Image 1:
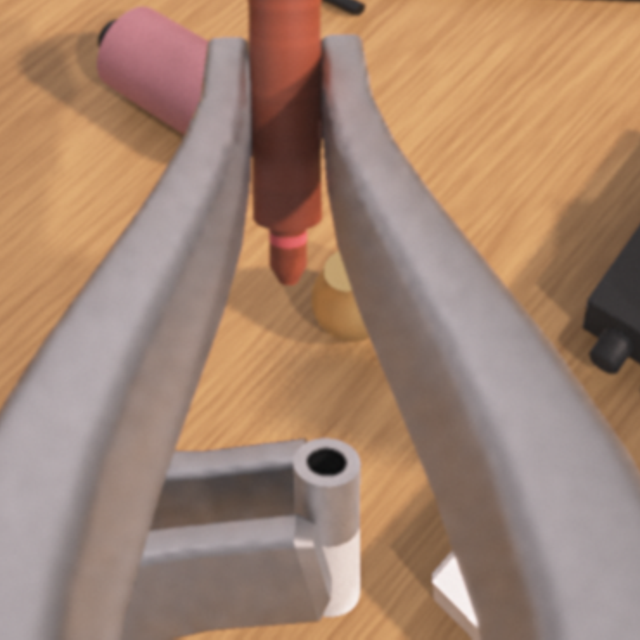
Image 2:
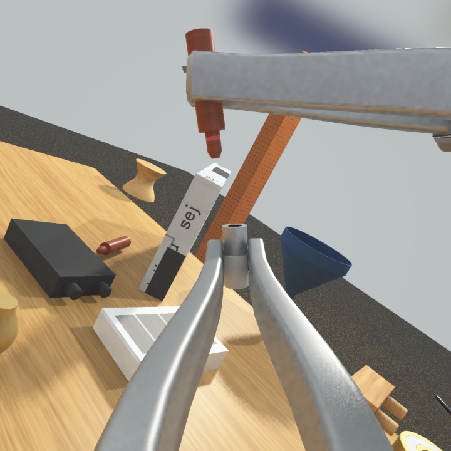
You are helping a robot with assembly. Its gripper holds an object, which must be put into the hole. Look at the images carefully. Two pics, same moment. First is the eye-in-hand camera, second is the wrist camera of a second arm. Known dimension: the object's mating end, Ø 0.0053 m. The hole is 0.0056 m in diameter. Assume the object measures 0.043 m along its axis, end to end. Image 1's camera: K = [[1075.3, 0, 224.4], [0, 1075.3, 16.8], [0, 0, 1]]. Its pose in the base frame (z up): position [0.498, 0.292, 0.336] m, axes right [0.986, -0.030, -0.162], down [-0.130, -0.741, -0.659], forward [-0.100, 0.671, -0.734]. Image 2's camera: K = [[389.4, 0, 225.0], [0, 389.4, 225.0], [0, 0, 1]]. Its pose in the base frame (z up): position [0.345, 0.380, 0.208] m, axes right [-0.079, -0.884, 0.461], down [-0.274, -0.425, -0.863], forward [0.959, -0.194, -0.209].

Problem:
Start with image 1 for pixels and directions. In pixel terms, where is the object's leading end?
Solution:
(288, 280)

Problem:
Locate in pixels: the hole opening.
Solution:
(326, 461)

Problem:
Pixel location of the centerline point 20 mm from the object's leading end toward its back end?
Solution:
(286, 147)

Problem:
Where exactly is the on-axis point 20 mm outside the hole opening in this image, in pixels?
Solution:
(325, 343)

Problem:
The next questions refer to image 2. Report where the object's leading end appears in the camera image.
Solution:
(215, 158)

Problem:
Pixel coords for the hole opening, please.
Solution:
(234, 225)

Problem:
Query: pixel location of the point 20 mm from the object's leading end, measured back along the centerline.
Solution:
(208, 101)

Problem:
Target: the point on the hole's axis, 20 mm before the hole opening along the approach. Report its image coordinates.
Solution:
(233, 173)

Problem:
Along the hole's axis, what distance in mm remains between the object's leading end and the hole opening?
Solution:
26 mm

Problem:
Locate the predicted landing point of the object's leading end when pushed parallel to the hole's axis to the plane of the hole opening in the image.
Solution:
(218, 228)

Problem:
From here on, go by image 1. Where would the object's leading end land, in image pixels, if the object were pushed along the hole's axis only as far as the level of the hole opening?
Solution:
(291, 429)

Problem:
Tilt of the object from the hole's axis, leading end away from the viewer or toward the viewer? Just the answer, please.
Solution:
toward

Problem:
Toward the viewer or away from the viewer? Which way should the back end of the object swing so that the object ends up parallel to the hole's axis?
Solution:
toward

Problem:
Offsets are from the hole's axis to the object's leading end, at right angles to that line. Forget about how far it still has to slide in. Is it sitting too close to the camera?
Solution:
No

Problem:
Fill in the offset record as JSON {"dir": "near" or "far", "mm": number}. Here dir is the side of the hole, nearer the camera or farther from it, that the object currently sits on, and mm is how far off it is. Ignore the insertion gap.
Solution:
{"dir": "far", "mm": 7}

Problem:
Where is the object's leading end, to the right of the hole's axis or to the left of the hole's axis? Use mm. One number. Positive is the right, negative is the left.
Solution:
-5

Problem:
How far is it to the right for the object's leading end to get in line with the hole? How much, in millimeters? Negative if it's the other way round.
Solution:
5
